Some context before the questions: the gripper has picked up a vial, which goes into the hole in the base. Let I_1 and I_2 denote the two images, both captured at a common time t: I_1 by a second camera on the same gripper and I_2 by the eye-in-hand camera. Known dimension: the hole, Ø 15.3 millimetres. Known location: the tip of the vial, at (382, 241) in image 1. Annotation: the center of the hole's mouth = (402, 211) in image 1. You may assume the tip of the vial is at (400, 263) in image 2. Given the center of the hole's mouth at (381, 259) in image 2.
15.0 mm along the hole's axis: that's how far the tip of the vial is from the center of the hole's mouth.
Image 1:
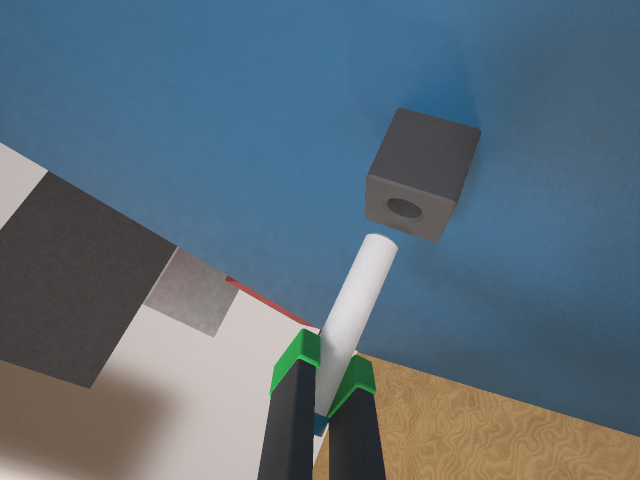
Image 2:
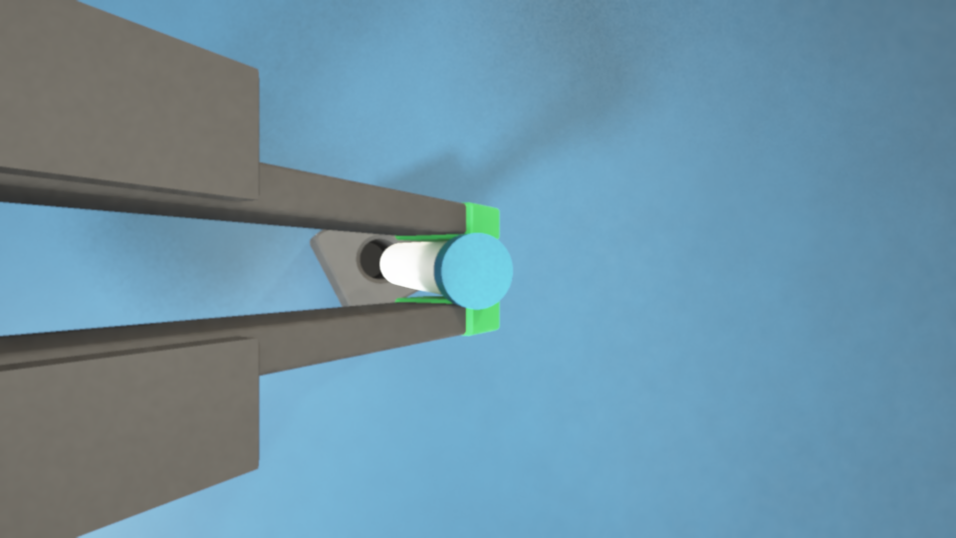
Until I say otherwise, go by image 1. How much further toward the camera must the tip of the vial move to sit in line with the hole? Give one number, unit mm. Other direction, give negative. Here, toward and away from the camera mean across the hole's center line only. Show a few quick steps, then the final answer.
Tip at (382, 241), hole at (402, 211)
Gap along the axis ≈ 15.0 mm
Pushed straight in, it lands at (394, 211)
Its miss has a component of 3.4 px away from the camera
Scale that way ≈ 1.12 px/mm
Offset = 3.4 / 1.12 = 3.0 mm
So: 3.0

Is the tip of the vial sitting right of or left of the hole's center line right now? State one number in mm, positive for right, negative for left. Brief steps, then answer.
Tip at (382, 241), hole at (402, 211)
Gap along the axis ≈ 15.0 mm
Pushed straight in, it lands at (394, 211)
Its miss has a component of 7.8 px left
Scale that way ≈ 2.37 px/mm
Offset = 7.8 / 2.37 = 3.3 mm
So: -3.3

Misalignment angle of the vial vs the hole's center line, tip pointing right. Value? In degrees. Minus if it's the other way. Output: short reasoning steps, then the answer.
Tip at (382, 241)
50 mm back along its center line: (332, 353)
If it were straight, that would be at (336, 355)
The difference has a component of 4.5 px left
At about 2.7 px/mm, that's 4.5 / 2.7 = 1.7 mm
Its tail end leans asin(1.7 / 50) = 2° that way, so its tip points right
So: 2

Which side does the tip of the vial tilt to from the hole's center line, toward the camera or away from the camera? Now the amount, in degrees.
0°

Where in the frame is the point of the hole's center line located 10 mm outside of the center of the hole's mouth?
(395, 231)

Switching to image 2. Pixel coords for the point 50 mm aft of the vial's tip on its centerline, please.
(442, 267)

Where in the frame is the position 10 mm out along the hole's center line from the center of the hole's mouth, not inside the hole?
(386, 258)

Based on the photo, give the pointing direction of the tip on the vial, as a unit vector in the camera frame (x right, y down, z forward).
[-0.36, -0.03, 0.93]

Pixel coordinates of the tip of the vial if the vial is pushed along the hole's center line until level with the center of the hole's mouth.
(391, 264)

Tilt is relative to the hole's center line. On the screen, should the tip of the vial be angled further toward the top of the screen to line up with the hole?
No
